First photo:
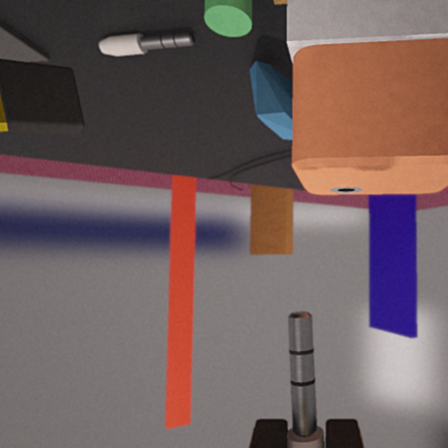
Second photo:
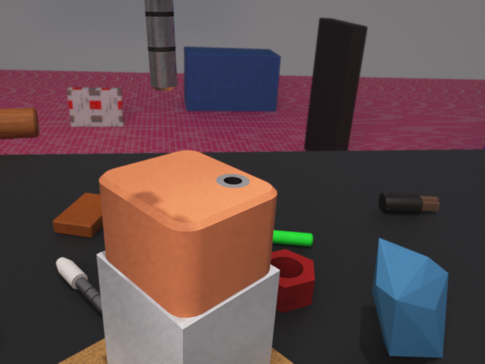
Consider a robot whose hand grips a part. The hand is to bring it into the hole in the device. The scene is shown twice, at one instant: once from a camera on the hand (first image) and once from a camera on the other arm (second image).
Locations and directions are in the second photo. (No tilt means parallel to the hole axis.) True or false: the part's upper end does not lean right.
true

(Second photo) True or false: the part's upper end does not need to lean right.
false

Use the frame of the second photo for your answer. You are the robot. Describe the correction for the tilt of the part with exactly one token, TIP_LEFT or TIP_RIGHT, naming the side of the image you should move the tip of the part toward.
TIP_LEFT

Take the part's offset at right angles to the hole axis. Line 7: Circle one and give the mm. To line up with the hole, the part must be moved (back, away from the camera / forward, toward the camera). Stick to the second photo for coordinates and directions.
Back, away from the camera, 33.4 mm

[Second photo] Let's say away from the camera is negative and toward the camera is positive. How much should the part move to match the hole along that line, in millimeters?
-33.4 mm

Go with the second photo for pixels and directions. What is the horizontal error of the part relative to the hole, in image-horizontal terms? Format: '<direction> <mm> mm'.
left 20.1 mm

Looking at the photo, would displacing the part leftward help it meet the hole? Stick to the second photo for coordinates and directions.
No

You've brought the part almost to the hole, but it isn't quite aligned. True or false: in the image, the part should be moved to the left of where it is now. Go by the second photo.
False
